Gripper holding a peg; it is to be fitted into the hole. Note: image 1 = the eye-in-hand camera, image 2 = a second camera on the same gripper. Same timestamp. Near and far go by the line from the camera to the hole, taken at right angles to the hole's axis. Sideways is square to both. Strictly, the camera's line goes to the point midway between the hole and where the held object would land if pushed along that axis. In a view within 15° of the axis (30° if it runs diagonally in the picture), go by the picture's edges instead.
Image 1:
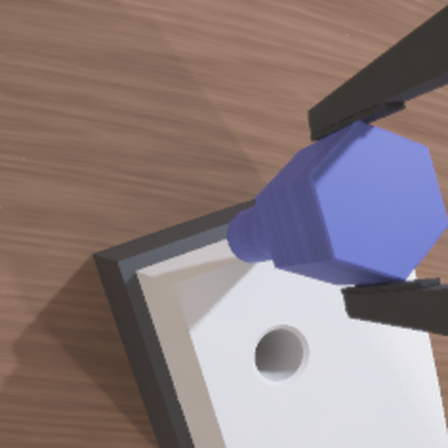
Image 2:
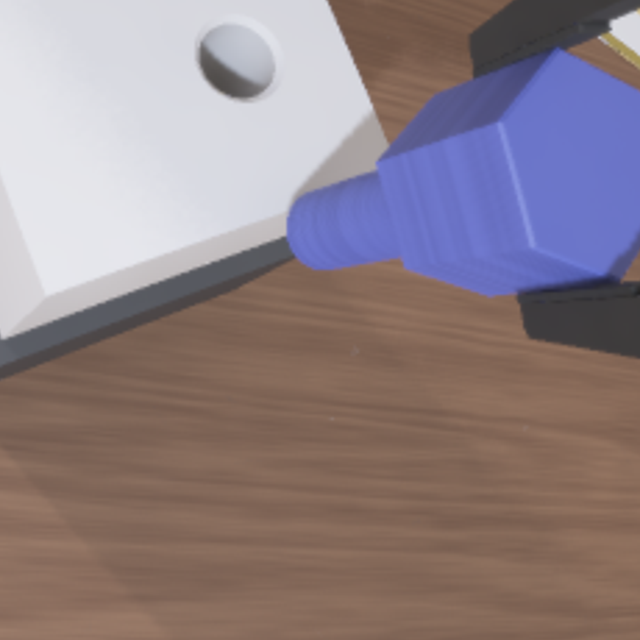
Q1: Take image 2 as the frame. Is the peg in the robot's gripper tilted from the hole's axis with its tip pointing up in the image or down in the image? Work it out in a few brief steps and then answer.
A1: Tip at (322, 230)
50 mm back along its center line: (481, 190)
If it were straight, that would be at (469, 150)
The difference has a component of 38.0 px down in the image
At about 6.51 px/mm, that's 38.0 / 6.51 = 5.8 mm
Its tail end leans asin(5.8 / 50) = 7° that way, so its tip points up in the image
So: Up
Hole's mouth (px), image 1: (281, 356)
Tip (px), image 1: (252, 236)
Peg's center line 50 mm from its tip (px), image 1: (328, 215)
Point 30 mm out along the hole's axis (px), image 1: (325, 376)
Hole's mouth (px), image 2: (240, 57)
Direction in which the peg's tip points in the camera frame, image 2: [-0.45, 0.03, 0.89]
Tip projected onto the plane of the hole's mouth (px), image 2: (312, 235)
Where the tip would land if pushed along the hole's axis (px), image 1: (246, 235)
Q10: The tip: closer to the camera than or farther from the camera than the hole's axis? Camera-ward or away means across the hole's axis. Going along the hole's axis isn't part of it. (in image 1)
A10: Closer
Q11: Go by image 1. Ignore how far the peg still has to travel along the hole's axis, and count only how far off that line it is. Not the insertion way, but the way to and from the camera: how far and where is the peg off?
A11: 21.9 mm too close to the camera
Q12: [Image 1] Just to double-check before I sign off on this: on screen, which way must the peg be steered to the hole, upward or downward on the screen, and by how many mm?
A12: Downward, 32.5 mm
